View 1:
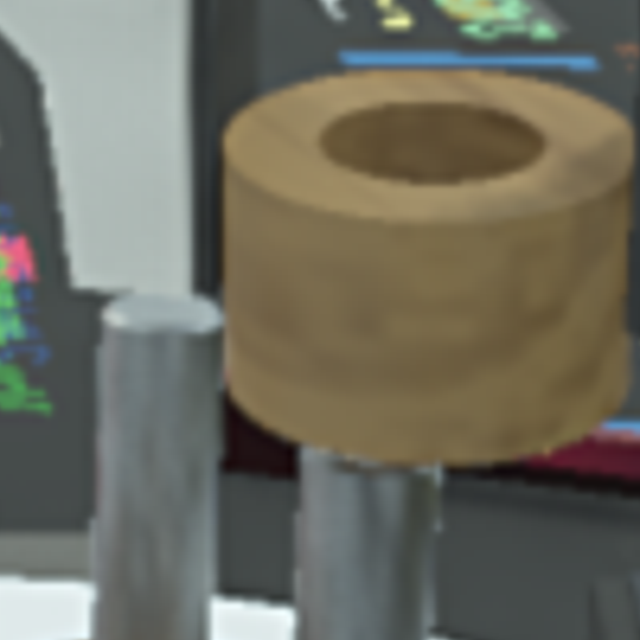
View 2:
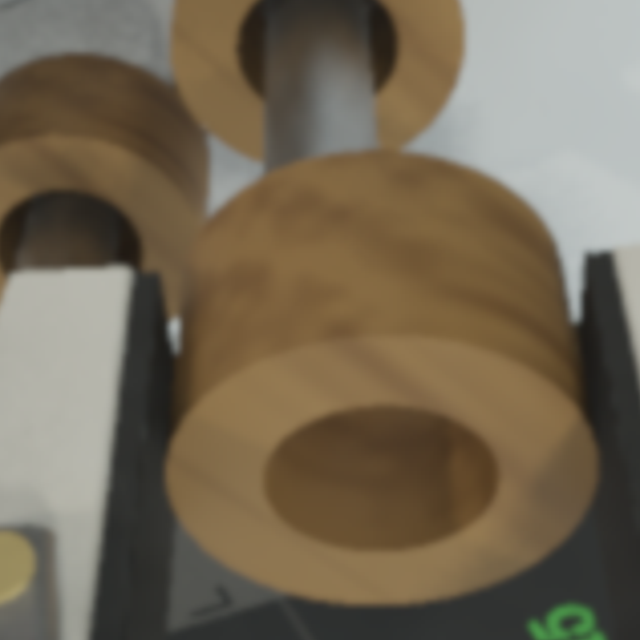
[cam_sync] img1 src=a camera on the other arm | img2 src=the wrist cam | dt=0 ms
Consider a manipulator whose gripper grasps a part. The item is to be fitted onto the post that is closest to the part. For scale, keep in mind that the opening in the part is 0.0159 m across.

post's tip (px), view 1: [372, 444]
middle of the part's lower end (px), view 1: [426, 376]
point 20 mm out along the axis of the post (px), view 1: [388, 175]
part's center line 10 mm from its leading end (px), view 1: [429, 248]
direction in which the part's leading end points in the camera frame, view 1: [0.01, 0.91, 0.41]
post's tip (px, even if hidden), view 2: [323, 254]
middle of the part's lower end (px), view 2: [372, 292]
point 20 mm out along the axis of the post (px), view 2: [328, 424]
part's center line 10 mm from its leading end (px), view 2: [376, 391]
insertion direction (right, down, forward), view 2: [0.01, -0.56, 0.83]
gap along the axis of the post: 5.5 mm
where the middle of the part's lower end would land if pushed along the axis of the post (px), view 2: [369, 250]
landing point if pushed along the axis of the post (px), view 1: [421, 449]

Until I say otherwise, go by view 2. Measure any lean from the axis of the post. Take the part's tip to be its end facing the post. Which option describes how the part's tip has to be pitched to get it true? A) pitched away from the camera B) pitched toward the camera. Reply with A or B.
A

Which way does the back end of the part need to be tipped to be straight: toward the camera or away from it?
The back end needs to be tipped toward the camera.
